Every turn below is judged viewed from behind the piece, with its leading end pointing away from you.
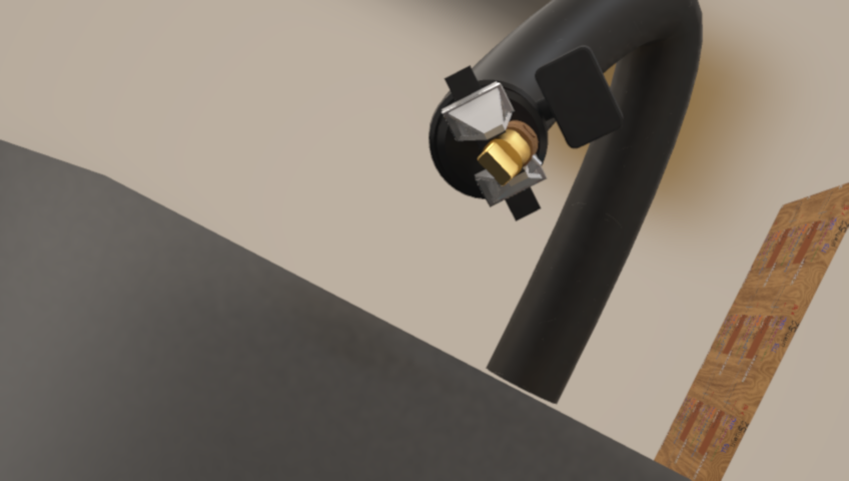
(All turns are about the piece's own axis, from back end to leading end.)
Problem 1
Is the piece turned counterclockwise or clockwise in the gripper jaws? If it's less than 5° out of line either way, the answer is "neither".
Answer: clockwise
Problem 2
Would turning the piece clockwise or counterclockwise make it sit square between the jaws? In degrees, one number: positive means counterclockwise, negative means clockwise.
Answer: 16.9
